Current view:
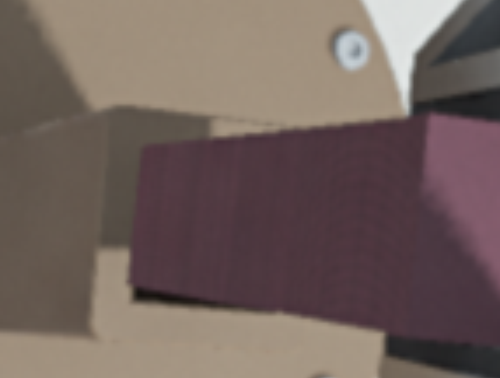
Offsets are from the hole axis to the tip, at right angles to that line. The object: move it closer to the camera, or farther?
Farther
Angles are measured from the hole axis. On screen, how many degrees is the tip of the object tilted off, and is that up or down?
2°, up
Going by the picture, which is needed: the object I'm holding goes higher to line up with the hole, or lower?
lower
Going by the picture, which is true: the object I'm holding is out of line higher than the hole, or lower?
higher
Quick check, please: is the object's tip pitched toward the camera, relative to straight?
No
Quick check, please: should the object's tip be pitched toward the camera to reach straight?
Yes
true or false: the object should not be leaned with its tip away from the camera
true
